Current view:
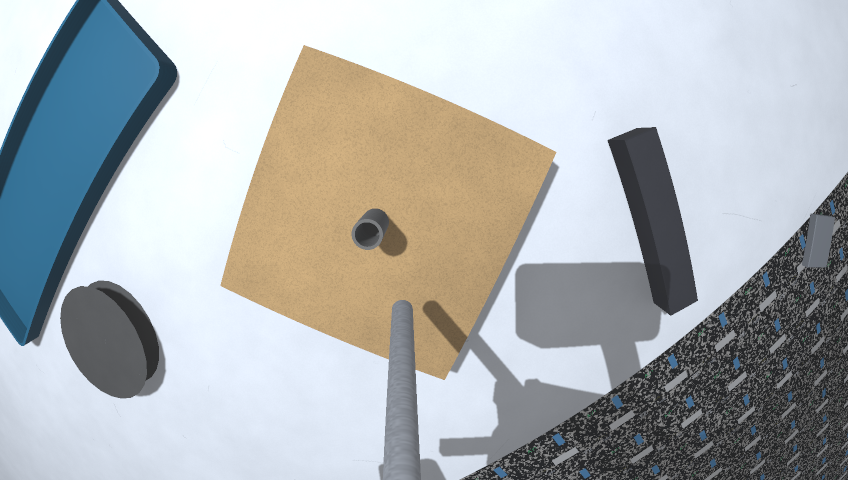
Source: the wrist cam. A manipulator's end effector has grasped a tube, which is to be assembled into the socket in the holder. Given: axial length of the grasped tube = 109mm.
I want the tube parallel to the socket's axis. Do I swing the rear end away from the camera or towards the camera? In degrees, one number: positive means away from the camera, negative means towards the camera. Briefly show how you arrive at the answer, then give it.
Tip at (402, 309)
50 mm back along its center line: (401, 390)
If it were straight, that would be at (392, 381)
The difference has a component of 6.5 px away from the camera
At about 3.17 px/mm, that's 6.5 / 3.17 = 2.1 mm
Its rear end leans asin(2.1 / 50) = 2° that way, so its tip points towards the camera
Answer: -2
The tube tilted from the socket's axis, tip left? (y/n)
Yes
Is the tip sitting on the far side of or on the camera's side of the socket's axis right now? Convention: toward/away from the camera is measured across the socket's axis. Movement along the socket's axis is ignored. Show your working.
Tip at (402, 309), socket at (367, 234)
Gap along the axis ≈ 9.3 mm
Pushed straight in, it lands at (403, 300)
Its miss has a component of 51.6 px away from the camera
Scale that way ≈ 2.49 px/mm
Offset = 51.6 / 2.49 = 20.7 mm
Answer: Far side
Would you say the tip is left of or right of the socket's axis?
Right
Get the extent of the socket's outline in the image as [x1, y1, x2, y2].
[354, 222, 379, 246]
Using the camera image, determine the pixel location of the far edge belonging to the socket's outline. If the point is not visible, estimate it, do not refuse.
(363, 246)
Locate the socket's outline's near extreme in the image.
(370, 222)
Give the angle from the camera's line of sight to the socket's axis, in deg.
14
